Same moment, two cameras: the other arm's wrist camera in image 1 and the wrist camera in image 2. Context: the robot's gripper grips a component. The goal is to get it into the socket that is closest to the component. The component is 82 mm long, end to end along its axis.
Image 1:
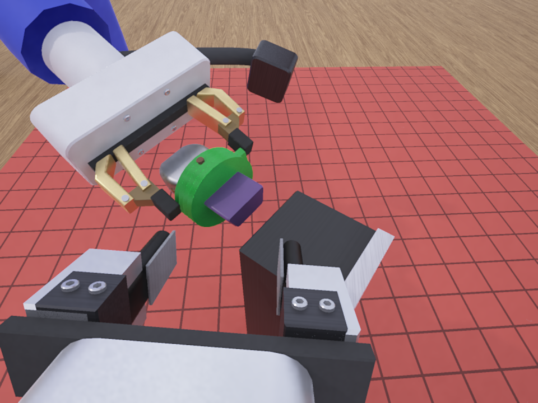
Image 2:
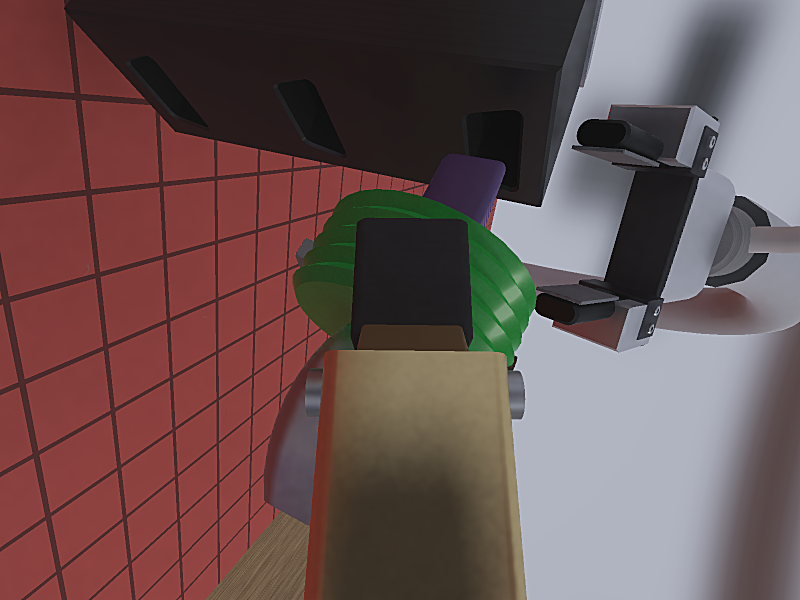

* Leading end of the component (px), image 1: (248, 208)
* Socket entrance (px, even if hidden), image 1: (265, 237)
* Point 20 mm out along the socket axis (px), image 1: (240, 221)
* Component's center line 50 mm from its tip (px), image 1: (201, 177)
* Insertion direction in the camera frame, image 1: [0.80, 0.45, -0.39]
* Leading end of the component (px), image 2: (466, 194)
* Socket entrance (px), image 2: (492, 152)
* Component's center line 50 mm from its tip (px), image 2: (380, 367)
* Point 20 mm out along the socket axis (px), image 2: (471, 209)
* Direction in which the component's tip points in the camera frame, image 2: [0.43, -0.84, 0.34]
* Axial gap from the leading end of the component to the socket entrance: 23 mm
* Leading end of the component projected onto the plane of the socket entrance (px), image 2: (492, 124)
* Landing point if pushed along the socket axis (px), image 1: (276, 225)
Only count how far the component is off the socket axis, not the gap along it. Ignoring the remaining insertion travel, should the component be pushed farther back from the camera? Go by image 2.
Yes.
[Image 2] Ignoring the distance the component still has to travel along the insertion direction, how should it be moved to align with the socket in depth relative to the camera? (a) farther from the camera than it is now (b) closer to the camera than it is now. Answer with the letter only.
a
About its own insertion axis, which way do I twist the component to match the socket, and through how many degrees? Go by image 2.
Counterclockwise, through 11 degrees.
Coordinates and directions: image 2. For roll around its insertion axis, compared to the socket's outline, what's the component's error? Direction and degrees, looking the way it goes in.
Clockwise 11°
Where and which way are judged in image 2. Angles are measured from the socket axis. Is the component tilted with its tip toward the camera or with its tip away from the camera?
It's tilted 4° with its tip away from the camera.
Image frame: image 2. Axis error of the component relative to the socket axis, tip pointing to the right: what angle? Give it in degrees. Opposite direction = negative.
+5
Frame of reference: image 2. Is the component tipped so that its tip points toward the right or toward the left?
Its tip points toward the right.
